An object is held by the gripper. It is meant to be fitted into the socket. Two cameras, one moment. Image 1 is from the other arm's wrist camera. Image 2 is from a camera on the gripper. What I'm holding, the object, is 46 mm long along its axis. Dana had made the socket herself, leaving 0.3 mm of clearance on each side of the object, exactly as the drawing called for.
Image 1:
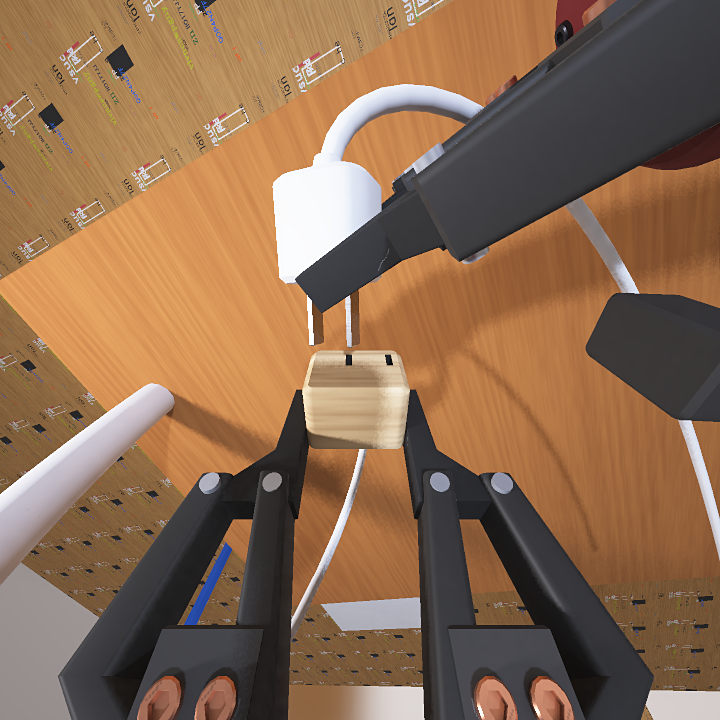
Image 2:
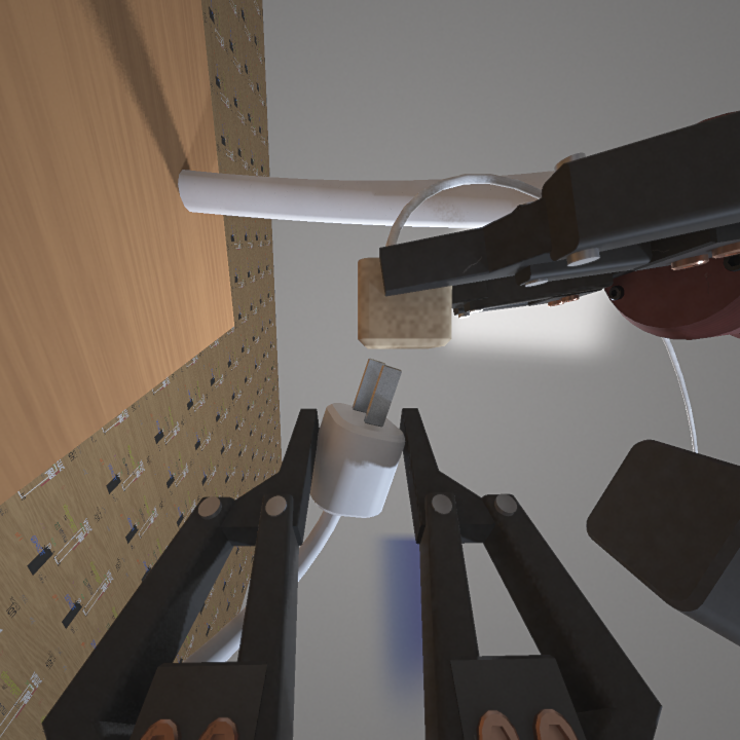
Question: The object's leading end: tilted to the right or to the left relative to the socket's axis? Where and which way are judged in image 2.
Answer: Right
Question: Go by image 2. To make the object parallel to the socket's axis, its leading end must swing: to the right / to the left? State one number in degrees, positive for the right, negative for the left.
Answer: -19
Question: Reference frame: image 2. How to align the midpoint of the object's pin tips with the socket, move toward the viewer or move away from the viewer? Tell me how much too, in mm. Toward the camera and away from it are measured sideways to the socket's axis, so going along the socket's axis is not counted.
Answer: 11 mm toward
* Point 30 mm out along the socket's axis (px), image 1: (371,262)
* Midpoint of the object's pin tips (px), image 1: (334,345)
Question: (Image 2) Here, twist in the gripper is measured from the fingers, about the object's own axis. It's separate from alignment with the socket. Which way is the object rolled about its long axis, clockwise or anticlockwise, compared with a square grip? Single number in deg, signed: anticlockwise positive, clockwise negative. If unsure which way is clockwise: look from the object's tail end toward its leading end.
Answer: -19
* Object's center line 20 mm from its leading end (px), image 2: (365,421)
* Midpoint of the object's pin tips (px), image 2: (384,363)
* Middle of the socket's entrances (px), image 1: (368,360)
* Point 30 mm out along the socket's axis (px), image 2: (386,450)
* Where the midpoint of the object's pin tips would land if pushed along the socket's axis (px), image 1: (335,359)
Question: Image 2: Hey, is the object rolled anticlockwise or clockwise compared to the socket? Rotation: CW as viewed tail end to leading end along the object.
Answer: Clockwise
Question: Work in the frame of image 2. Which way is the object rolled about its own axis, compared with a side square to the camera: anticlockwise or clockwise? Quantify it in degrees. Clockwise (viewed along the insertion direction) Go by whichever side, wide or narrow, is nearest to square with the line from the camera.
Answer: 25° clockwise
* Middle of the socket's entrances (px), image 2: (387,347)
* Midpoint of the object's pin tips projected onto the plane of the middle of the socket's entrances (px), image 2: (384,348)
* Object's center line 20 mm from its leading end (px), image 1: (332,278)
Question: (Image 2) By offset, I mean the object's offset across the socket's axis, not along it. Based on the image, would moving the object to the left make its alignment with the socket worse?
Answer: Yes
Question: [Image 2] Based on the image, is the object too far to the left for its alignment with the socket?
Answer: Yes
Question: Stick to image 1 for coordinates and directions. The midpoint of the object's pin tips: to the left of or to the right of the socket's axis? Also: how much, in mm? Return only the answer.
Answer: 11 mm left
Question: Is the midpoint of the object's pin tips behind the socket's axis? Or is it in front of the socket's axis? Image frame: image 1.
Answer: Behind
